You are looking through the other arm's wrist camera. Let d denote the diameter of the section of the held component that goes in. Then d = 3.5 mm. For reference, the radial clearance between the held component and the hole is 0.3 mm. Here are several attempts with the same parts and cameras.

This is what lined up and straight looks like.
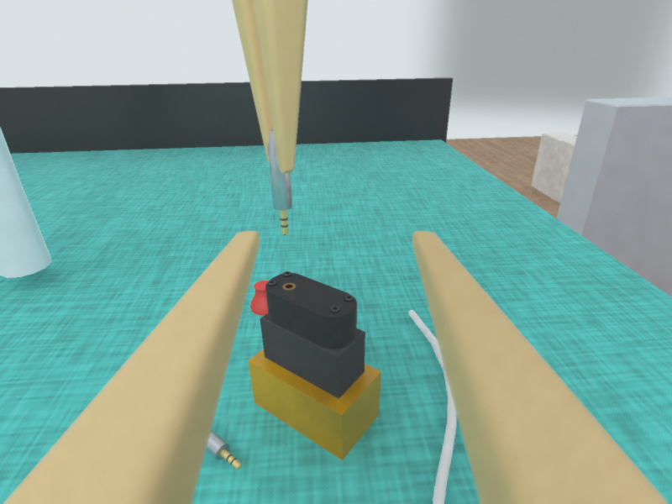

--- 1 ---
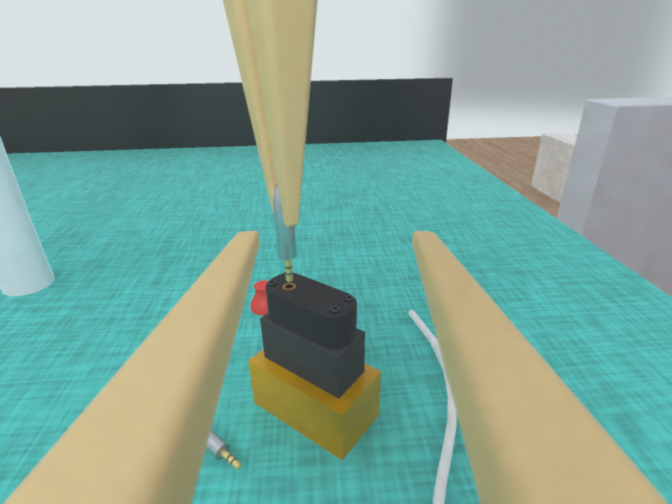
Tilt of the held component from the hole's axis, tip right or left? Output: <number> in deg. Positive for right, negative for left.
0
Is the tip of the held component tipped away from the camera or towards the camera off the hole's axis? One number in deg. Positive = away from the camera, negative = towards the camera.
-1
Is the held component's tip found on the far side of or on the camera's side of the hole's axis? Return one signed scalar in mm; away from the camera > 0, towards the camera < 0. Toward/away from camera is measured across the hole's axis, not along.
-5.7
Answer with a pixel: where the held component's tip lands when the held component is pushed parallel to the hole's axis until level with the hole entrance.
x=290, y=292

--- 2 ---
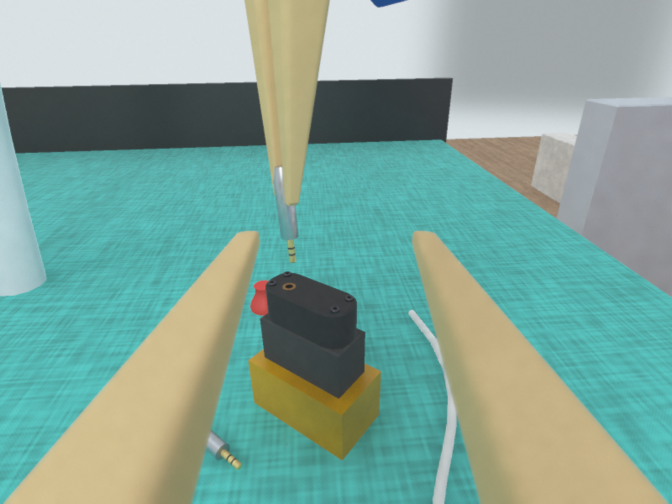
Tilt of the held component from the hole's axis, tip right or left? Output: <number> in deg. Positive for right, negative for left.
3
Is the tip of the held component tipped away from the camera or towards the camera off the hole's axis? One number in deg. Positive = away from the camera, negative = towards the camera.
-4
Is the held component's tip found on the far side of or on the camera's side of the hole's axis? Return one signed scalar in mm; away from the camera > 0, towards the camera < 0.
4.0
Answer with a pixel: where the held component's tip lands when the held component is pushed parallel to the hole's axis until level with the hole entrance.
x=294, y=282

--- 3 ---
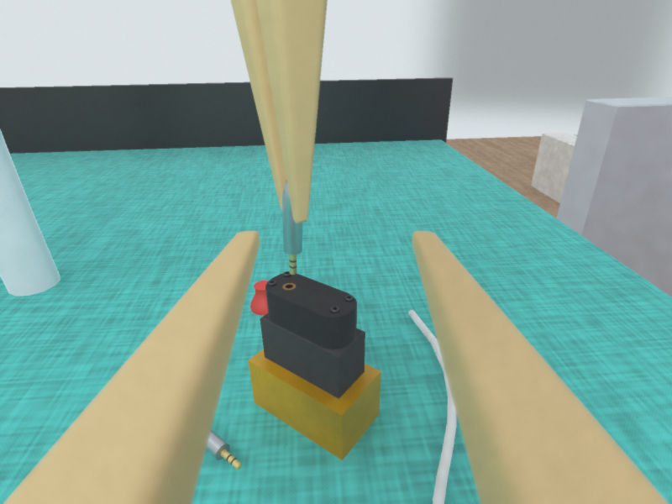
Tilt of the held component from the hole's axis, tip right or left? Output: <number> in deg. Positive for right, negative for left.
-3
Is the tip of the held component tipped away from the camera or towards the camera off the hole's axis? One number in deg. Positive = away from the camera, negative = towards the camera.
6
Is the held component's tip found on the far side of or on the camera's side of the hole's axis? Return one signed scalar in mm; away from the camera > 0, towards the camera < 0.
-4.2
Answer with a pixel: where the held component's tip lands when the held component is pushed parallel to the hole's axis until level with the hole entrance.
x=294, y=290

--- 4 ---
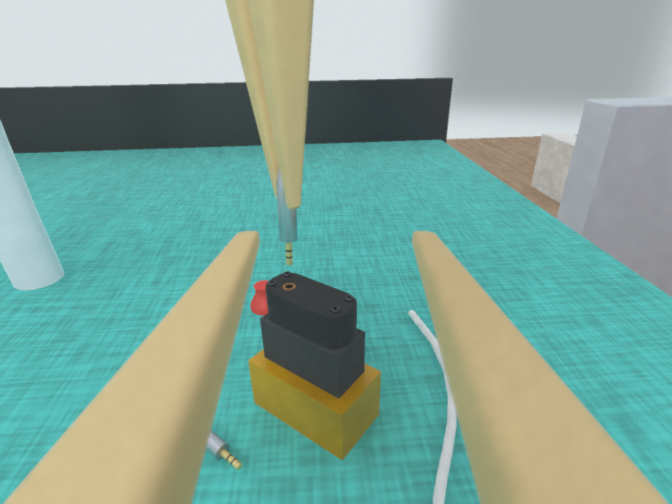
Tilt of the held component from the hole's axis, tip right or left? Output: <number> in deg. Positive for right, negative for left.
-2
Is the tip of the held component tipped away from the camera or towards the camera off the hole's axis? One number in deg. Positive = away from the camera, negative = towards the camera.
-1
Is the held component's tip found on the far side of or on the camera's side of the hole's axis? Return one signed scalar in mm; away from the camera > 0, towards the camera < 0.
-0.2
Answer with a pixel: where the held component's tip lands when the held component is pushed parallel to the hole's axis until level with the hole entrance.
x=291, y=286

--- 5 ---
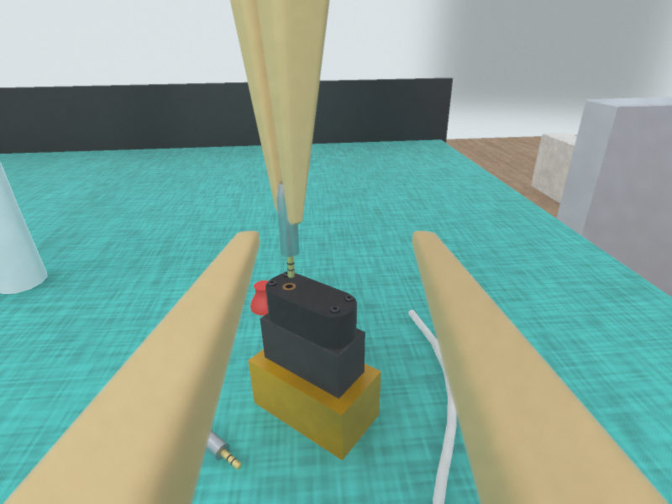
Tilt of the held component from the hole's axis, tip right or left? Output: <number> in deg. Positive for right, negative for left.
-1
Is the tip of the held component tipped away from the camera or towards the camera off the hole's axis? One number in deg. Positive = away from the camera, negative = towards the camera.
2
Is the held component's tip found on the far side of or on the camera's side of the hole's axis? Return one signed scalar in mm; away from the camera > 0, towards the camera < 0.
-4.4
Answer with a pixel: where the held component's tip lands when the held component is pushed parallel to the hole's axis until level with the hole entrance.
x=292, y=290

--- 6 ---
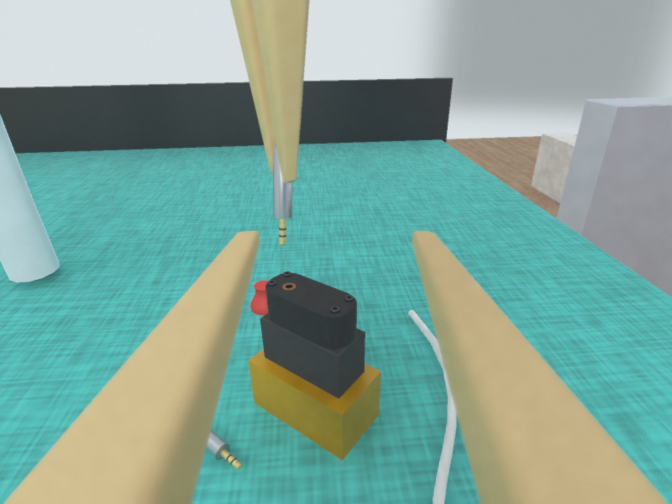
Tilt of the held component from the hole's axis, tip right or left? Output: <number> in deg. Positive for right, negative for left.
-5
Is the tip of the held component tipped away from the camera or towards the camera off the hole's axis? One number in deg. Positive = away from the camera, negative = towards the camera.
-8
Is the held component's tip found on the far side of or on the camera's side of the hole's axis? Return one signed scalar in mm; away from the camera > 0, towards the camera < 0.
-0.5
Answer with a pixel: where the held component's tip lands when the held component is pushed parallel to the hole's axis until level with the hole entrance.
x=286, y=287

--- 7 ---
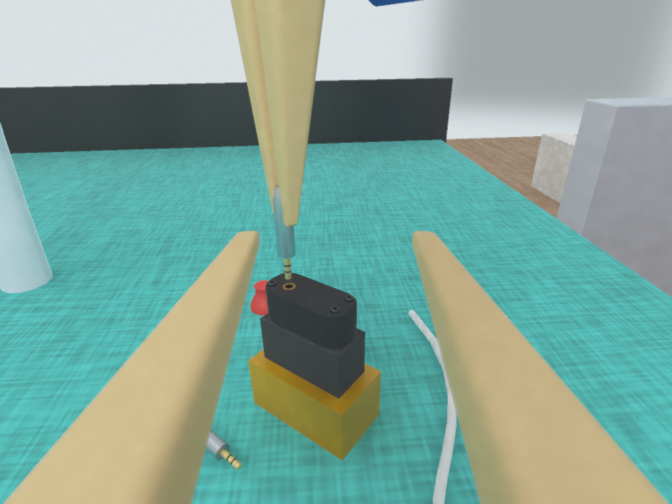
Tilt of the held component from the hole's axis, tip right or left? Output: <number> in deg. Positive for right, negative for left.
0
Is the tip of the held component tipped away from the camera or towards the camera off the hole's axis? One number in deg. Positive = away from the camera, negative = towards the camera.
0
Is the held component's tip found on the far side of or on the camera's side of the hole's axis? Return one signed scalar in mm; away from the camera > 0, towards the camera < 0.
0.1
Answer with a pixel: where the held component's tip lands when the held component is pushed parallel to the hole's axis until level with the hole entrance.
x=289, y=286
